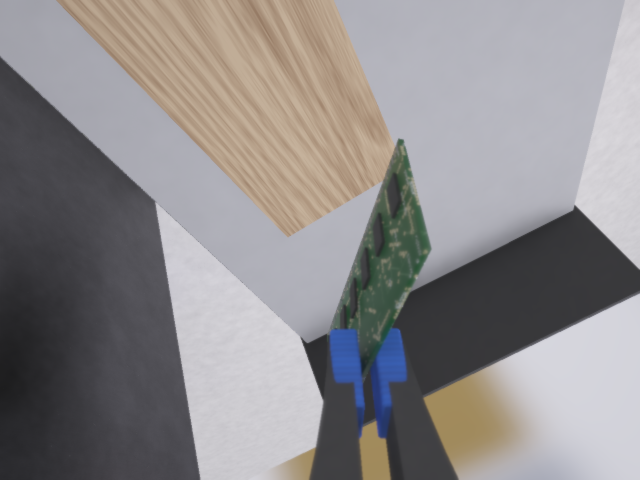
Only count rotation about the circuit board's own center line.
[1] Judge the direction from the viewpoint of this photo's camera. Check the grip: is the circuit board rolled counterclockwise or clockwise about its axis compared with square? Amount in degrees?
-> 12° clockwise
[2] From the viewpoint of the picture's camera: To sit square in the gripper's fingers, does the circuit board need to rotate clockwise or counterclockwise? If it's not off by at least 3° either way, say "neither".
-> Counterclockwise
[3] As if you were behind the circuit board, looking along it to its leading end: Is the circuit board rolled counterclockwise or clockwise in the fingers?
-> Clockwise
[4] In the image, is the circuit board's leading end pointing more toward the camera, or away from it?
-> Away
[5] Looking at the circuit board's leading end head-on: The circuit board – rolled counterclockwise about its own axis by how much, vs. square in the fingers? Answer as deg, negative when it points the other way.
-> +12
